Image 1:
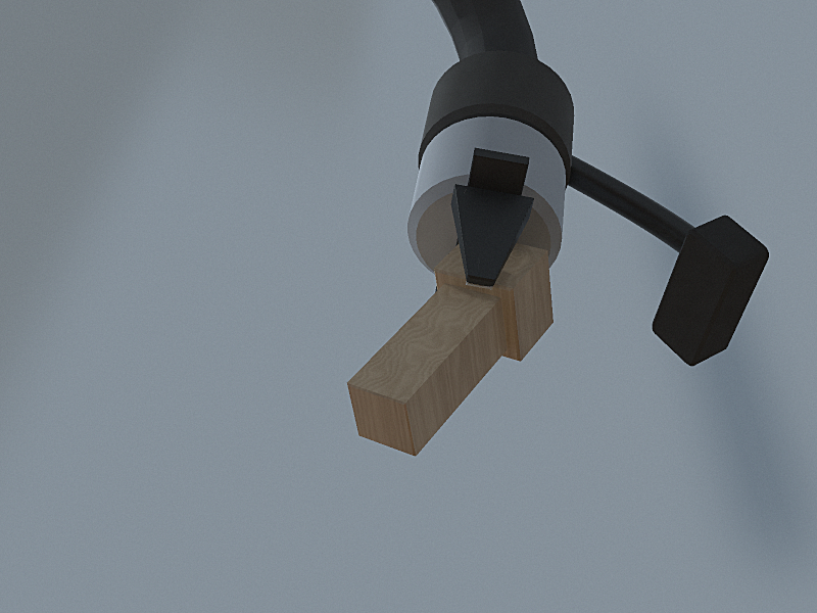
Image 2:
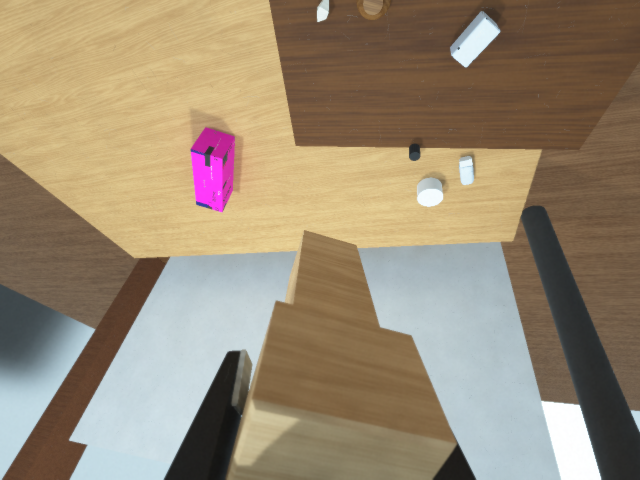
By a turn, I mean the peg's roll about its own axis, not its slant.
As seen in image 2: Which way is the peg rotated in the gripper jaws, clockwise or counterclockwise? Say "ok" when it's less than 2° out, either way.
clockwise

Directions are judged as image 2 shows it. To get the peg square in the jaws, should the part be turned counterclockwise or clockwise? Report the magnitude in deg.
counterclockwise, 17°
